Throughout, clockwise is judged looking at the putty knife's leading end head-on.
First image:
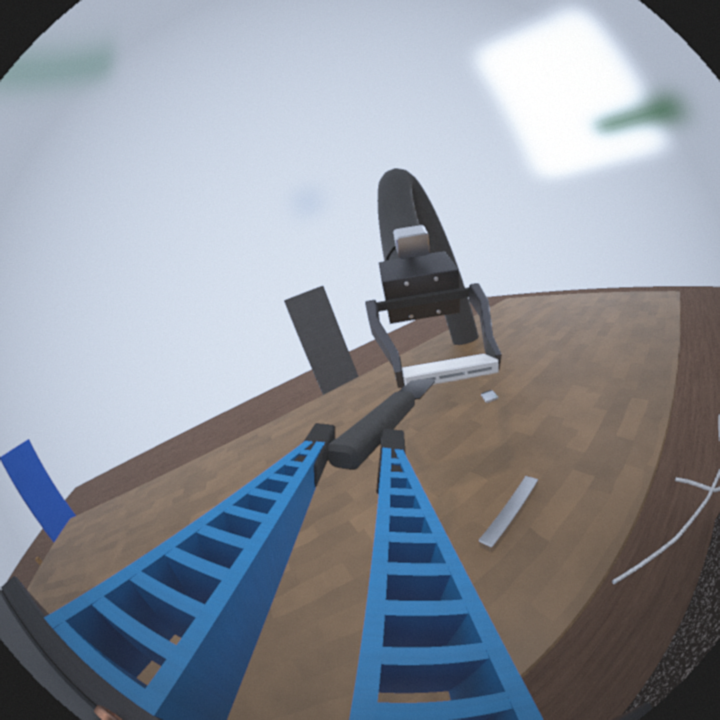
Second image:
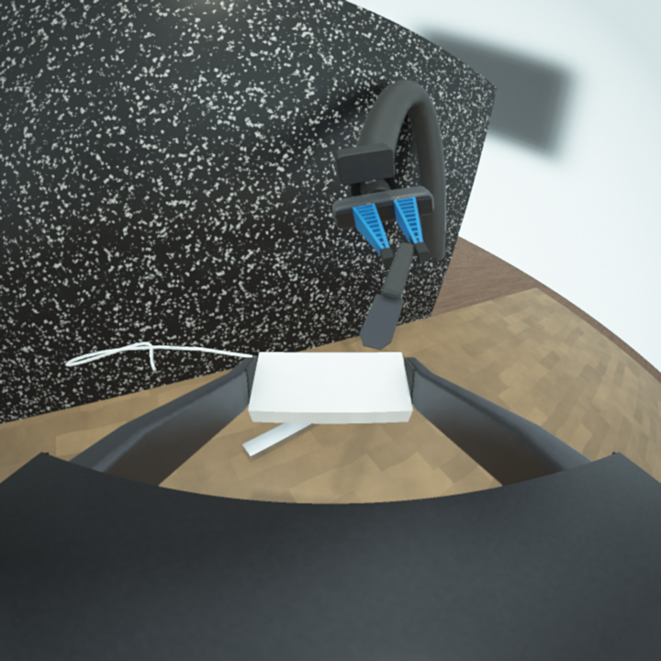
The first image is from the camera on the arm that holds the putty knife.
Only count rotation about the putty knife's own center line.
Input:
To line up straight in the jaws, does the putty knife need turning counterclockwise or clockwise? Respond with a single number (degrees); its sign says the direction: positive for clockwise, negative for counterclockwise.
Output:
-12
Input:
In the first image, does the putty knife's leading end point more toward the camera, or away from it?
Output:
away
